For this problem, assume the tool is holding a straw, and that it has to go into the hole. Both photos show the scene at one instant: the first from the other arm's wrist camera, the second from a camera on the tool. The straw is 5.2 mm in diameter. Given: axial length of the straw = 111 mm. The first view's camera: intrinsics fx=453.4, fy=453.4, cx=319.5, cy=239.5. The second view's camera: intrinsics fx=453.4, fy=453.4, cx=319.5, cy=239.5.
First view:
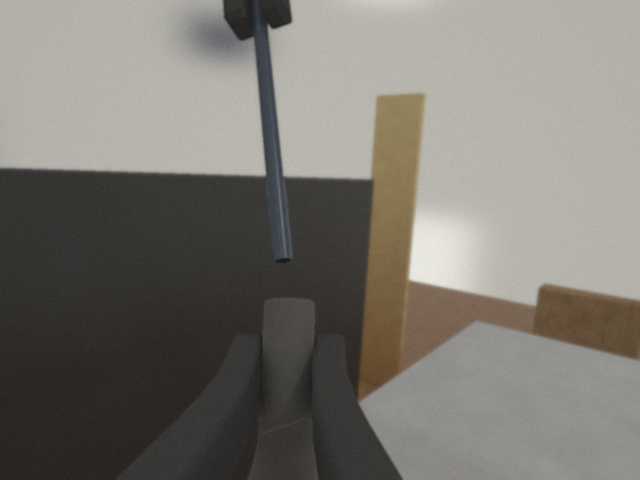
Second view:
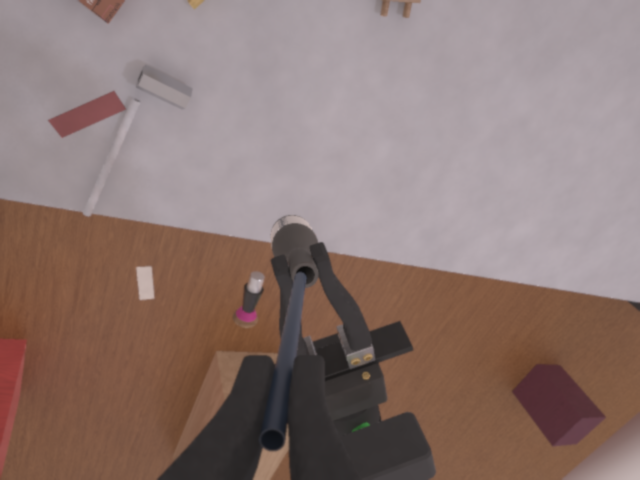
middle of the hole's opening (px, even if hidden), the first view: (289,302)
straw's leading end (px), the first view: (282,260)
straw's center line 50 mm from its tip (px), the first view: (268,107)
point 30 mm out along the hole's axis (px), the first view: (292,194)
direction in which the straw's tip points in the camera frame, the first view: [0.12, 0.93, -0.35]
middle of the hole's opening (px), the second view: (305,275)
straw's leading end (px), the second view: (300,278)
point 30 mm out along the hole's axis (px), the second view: (312,296)
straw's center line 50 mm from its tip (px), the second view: (292,321)
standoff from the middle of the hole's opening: 11.9 mm
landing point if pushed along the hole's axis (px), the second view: (298,270)
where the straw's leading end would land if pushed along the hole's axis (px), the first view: (281,304)

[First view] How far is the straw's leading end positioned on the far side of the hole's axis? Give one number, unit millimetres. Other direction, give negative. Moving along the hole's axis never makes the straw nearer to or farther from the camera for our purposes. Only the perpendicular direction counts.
3.3

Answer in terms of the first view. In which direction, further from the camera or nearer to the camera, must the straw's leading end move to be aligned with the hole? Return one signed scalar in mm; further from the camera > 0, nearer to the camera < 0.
-3.3

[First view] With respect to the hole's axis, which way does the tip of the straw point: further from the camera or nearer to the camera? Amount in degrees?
nearer, 3°

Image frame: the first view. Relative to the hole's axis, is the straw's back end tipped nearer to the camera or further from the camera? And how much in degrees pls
further, 3°

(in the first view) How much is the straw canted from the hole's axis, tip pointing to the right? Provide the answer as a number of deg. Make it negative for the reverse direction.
7

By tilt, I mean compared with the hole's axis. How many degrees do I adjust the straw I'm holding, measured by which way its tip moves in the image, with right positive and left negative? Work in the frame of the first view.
-7°

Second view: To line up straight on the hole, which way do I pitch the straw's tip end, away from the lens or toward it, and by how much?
Toward the lens, 2°

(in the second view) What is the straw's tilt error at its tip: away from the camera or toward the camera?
The tip is off by 2° away from the camera.
